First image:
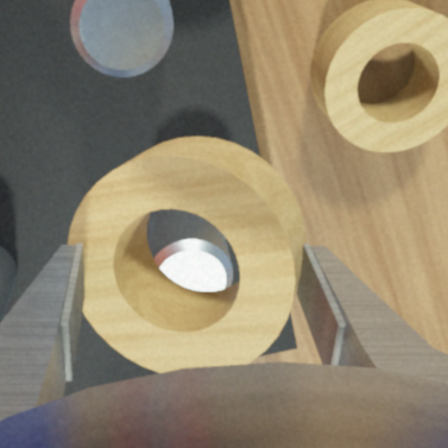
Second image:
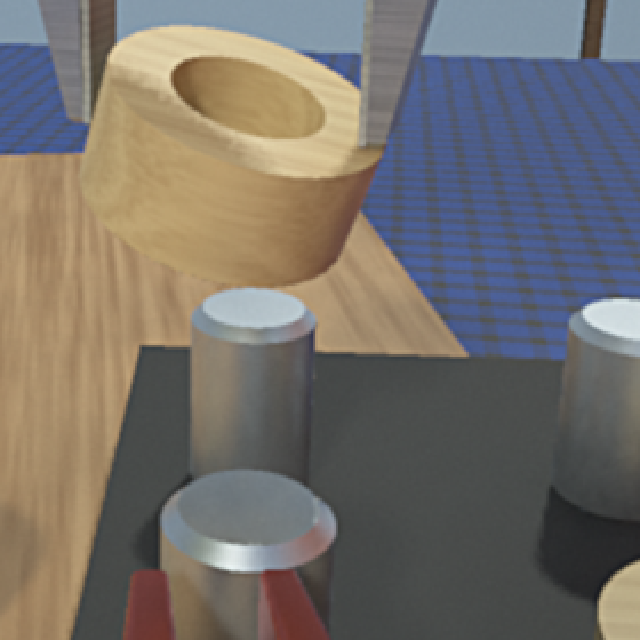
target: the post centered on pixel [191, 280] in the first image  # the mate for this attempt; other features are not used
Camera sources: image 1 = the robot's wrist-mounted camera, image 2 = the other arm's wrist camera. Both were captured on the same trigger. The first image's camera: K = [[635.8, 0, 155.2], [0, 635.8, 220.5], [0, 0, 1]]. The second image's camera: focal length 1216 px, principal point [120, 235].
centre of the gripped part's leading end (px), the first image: [201, 238]
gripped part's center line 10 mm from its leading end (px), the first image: [187, 256]
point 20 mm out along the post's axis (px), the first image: [196, 330]
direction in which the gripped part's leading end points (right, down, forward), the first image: [0.31, -0.29, 0.90]
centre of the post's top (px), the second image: [253, 307]
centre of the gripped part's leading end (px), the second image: [212, 202]
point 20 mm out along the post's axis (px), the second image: [256, 195]
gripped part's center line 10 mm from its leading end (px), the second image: [232, 144]
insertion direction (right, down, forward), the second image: [0.01, 0.94, 0.33]
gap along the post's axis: 26.9 mm
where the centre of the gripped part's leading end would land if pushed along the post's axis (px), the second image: [210, 372]
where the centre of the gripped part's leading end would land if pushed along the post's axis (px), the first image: [192, 181]
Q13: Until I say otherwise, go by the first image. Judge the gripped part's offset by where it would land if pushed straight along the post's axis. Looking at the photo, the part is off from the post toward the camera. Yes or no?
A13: Yes
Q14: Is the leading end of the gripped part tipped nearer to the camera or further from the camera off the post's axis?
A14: further
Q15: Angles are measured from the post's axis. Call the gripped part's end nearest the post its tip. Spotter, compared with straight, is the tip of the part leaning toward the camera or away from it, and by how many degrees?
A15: Away from the camera, 12°
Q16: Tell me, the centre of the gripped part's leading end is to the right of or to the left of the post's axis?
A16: right
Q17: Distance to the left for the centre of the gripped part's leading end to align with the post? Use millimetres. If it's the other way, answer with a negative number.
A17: 3.3
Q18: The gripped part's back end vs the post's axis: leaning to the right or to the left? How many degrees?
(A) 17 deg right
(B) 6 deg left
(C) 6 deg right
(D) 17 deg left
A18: D
